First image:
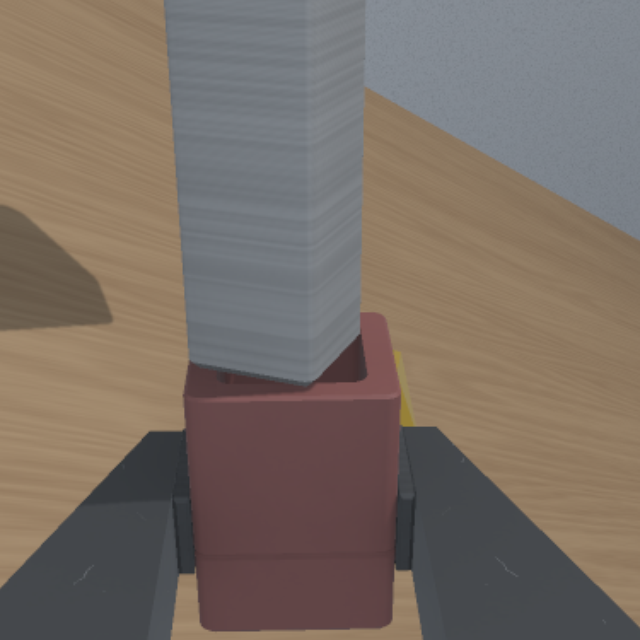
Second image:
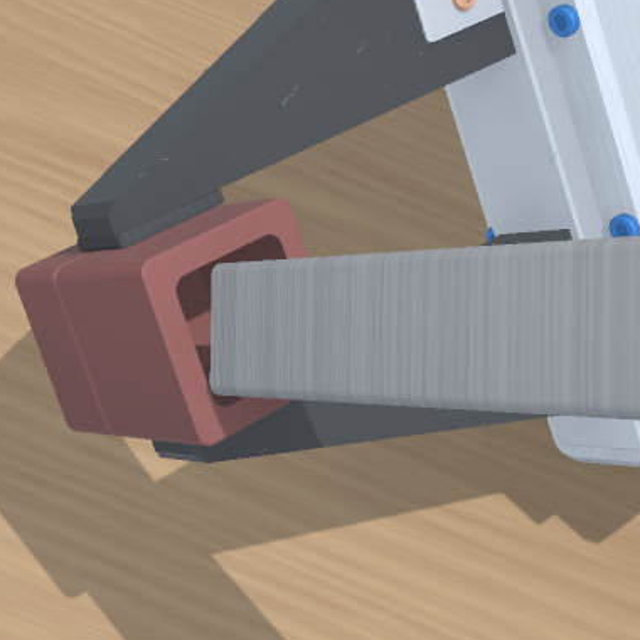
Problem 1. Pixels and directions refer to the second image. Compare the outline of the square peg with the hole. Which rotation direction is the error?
Clockwise

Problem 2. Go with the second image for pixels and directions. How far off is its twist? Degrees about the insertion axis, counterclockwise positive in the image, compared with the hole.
-24.2

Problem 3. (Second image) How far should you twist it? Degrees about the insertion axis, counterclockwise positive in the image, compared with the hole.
+24.2

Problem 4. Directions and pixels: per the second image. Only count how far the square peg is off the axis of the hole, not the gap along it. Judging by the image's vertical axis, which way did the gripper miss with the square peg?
Down

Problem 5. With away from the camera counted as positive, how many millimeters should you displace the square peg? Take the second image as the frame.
-1.5 mm
